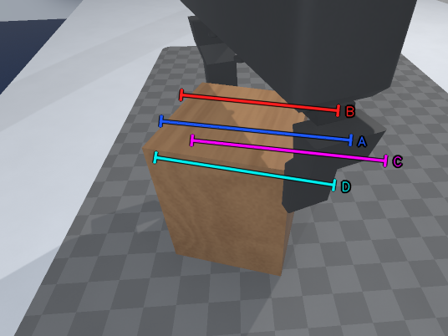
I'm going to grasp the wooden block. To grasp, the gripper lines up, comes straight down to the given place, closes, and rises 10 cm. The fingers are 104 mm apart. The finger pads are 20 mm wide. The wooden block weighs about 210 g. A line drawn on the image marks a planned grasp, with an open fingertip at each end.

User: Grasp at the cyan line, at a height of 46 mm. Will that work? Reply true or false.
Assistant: true
